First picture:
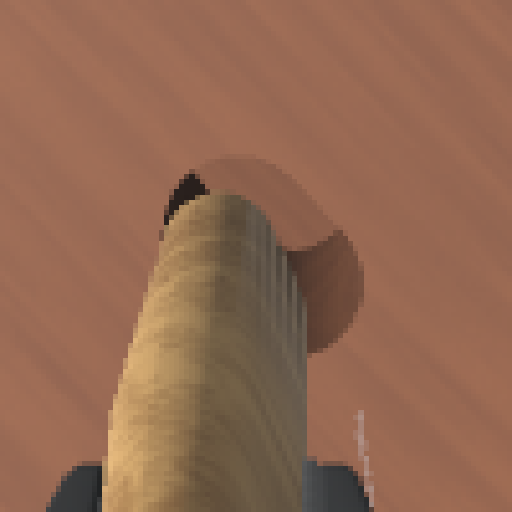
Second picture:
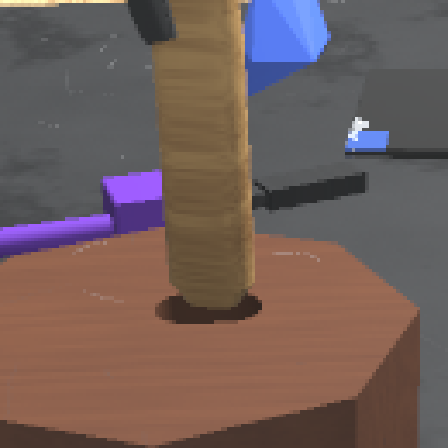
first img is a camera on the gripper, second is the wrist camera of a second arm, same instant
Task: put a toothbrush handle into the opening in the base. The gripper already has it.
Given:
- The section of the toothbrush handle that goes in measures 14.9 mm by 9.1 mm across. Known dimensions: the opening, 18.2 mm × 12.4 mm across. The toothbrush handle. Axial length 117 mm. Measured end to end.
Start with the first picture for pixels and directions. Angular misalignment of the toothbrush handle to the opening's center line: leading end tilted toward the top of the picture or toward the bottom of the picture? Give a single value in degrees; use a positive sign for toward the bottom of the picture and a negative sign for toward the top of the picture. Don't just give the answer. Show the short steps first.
Leading end at [236, 269]
30 mm back along its center line: [219, 390]
If it were straight, that would be at [219, 390]
The difference has a component of 0.0 px toward the top of the picture
At about 15.2 px/mm, that's 0.0 / 15.2 = 0.0 mm
Its tail end leans asin(0.0 / 30) = 0° that way
So: 0
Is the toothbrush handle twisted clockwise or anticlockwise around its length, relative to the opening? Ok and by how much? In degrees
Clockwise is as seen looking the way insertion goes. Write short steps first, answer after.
Across its leading end, its midline runs from [205, 283] to [267, 256]
Matched to the opening, that would run from [212, 293] to [260, 246]
So it's rolled about 20° clockwise
So: Clockwise, 20°
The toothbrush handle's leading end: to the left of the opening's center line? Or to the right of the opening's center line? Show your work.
Leading end at [236, 269], opening at [262, 257]
Gap along the axis ≈ 0.2 mm
Pushed straight in, it lands at [236, 269]
Its miss has a component of 26.3 px to the left
Scale that way ≈ 12.25 px/mm
Offset = 26.3 / 12.25 = 2.1 mm
So: Left
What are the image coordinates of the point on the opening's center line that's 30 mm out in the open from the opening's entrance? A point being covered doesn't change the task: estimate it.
[252, 375]
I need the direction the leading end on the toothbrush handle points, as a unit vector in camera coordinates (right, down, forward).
[0.00, 0.01, 1.00]
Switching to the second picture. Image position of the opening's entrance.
[208, 307]
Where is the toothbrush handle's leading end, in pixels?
[213, 300]
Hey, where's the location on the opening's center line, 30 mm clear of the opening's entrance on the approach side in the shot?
[197, 136]
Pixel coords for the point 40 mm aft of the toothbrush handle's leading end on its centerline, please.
[199, 70]
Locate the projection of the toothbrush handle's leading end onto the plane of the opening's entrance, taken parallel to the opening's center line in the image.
[213, 301]
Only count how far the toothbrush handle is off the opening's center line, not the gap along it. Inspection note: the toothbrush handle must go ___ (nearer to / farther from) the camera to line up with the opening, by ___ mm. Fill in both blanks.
Nearer to, 2.2 mm
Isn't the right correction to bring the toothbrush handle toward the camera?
Yes
